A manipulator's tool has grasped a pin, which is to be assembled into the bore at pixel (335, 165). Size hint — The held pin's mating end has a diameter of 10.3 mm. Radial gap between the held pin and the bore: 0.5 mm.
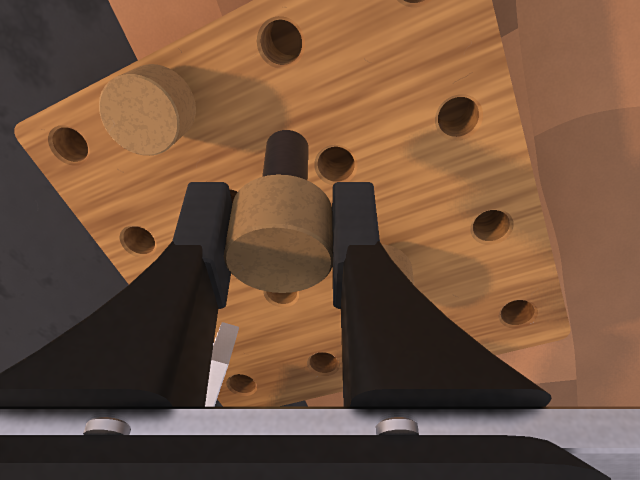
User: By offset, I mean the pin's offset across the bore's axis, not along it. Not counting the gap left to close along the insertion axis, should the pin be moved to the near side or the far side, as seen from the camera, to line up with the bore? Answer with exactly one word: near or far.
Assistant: far
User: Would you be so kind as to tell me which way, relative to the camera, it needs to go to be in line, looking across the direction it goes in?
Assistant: Away from the camera
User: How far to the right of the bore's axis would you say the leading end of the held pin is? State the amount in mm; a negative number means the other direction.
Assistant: -13.9
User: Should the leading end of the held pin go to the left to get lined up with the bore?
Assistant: no
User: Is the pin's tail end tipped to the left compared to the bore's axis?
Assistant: no
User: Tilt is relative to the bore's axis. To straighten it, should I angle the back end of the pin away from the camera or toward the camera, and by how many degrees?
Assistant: Toward the camera, 16 degrees
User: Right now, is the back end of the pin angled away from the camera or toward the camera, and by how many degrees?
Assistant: Away from the camera, 16 degrees
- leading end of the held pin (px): (287, 147)
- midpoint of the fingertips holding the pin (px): (282, 208)
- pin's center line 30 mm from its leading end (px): (280, 240)
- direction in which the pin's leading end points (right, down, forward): [0.00, -0.75, 0.66]
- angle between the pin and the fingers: 0 degrees
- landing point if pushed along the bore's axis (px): (300, 117)
